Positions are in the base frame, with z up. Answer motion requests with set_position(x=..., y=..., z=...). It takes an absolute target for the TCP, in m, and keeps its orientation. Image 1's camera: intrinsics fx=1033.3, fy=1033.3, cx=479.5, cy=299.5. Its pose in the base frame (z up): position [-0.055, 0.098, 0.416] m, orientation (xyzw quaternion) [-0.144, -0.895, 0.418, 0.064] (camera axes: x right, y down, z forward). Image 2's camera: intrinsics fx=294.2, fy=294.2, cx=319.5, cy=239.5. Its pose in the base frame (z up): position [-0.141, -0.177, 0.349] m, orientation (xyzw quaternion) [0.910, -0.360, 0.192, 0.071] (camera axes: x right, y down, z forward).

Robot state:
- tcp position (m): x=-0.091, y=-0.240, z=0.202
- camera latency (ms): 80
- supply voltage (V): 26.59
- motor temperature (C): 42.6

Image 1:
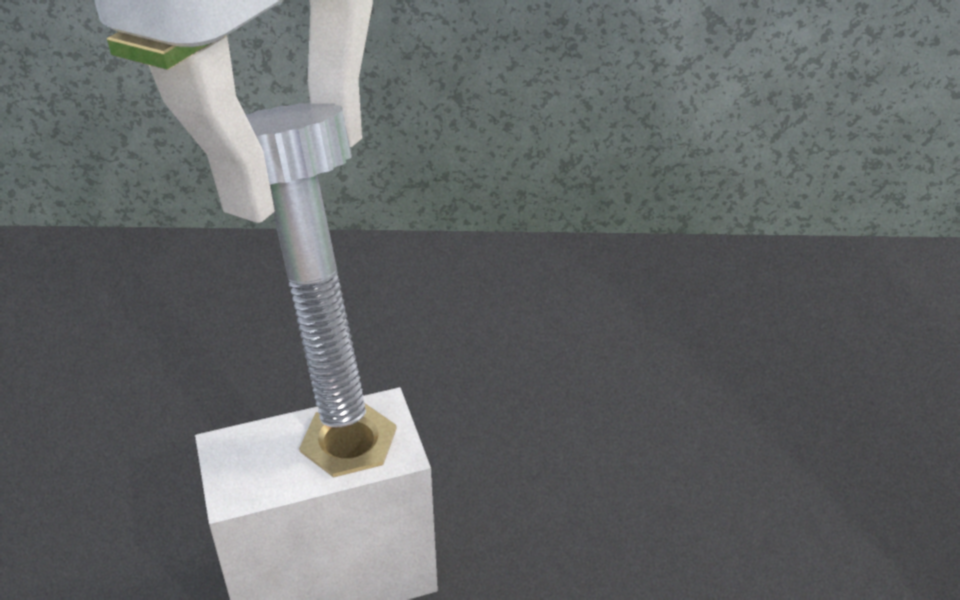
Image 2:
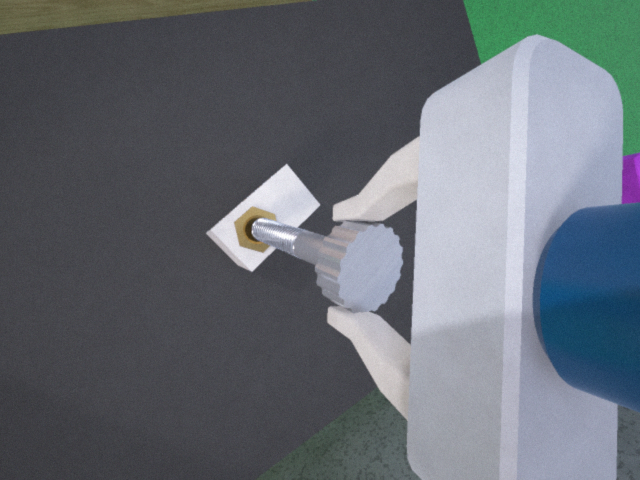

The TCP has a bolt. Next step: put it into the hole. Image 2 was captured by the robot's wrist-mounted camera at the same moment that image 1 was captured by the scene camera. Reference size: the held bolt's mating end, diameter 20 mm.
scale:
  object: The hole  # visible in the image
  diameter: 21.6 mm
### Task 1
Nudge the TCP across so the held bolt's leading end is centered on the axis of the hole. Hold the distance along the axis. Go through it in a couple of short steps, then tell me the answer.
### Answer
Now at x=-0.091, y=-0.240, z=0.202
Move by x=-0.001, y=0.001, z=0.000
x: -0.091 - 0.001 = -0.092
y: -0.240 + 0.001 = -0.239
z: 0.202 + 0.000 = 0.202
Answer: set_position(x=-0.092, y=-0.239, z=0.202)
